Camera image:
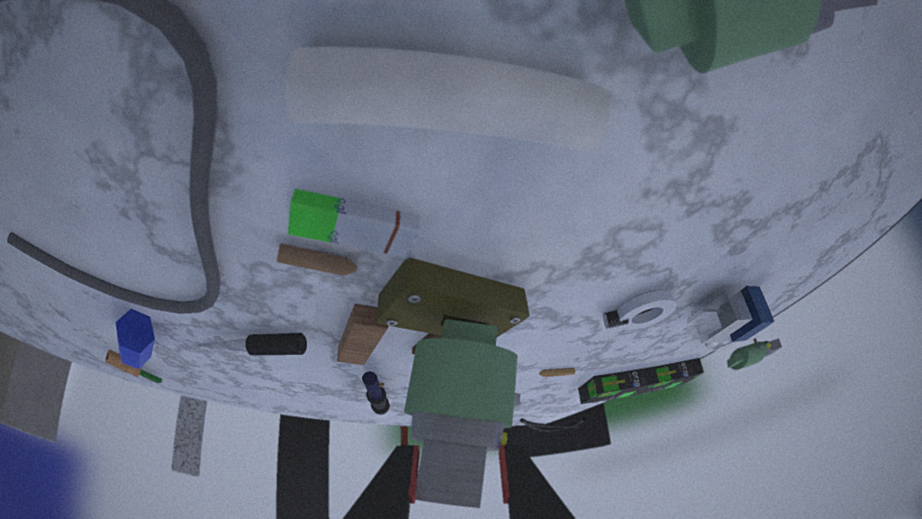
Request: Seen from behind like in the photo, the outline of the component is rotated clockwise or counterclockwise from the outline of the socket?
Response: counterclockwise
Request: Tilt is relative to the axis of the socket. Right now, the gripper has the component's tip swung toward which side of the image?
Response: Right
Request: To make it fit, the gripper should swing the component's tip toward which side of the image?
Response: Left
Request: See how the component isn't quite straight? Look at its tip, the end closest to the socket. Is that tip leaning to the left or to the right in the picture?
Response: Right
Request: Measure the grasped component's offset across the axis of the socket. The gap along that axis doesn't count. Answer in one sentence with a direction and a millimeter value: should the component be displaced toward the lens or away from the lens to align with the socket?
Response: It should be displaced 5.1 mm away from the lens.
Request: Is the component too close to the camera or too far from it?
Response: Too close
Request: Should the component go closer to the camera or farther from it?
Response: Farther
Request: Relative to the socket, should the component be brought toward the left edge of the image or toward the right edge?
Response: It should be brought toward the left edge.
